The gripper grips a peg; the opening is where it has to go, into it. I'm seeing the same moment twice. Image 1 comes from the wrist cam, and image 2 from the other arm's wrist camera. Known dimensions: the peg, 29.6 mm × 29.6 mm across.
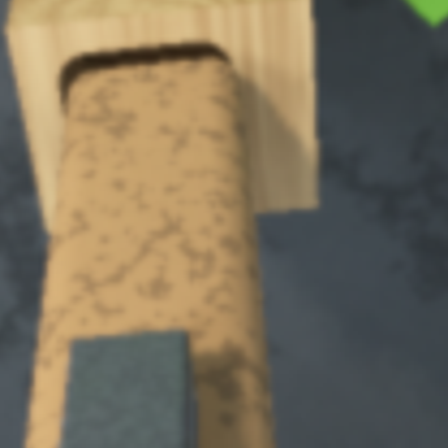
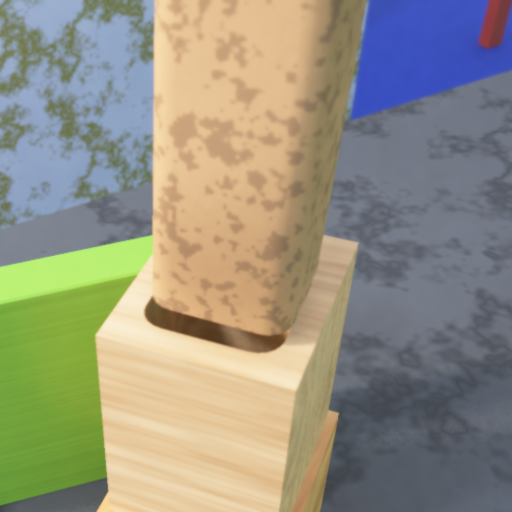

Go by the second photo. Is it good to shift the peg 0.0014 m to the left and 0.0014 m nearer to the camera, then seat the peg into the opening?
Yes. It's already straight, so go ahead.
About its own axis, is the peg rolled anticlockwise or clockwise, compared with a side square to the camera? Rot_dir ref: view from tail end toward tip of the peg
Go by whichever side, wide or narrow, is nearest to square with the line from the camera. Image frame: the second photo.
clockwise
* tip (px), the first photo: (162, 140)
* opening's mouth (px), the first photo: (151, 124)
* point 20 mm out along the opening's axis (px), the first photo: (152, 187)
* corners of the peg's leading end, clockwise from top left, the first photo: (62, 74), (239, 55), (254, 201), (91, 217)
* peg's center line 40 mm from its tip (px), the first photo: (160, 290)
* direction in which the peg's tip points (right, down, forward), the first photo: [0.00, -0.64, 0.77]
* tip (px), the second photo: (236, 276)
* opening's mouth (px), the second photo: (228, 295)
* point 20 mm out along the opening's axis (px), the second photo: (233, 215)
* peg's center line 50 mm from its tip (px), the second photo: (259, 45)
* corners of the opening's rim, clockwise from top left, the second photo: (188, 241), (317, 271), (276, 359), (134, 321)
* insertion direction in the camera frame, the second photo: [0.04, 0.73, 0.68]
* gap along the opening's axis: 0.0040 m
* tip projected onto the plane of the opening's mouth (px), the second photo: (235, 292)
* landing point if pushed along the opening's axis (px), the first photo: (161, 128)
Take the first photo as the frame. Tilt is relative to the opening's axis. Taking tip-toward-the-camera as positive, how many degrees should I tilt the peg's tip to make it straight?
-2 degrees
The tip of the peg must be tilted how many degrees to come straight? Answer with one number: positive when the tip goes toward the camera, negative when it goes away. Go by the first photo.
-2°
